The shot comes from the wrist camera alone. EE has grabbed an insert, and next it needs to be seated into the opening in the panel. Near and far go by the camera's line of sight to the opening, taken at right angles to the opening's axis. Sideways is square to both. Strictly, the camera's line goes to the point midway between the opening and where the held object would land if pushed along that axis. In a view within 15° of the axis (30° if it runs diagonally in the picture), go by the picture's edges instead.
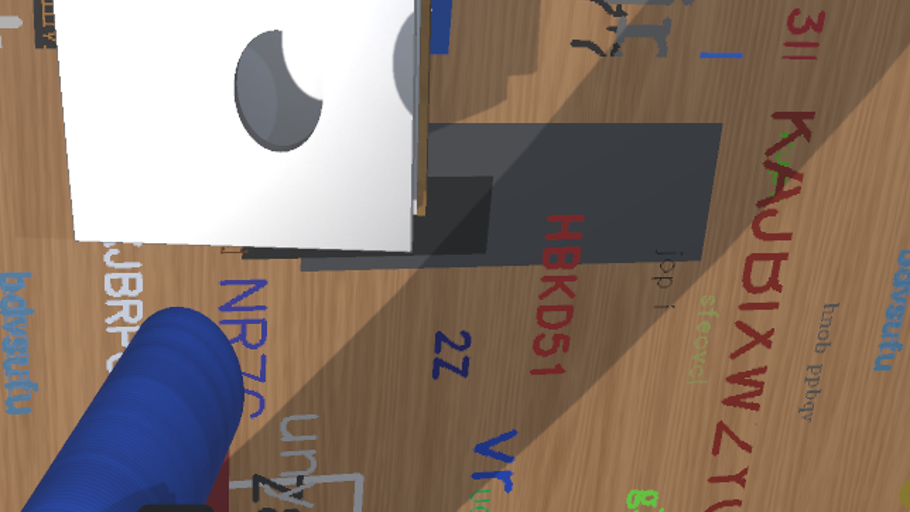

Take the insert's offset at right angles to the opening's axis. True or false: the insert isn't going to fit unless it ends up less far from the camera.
True
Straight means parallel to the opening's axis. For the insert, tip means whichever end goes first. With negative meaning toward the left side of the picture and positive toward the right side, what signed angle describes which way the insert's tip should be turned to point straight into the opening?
-3°
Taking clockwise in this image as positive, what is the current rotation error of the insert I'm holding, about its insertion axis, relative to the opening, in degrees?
-2°
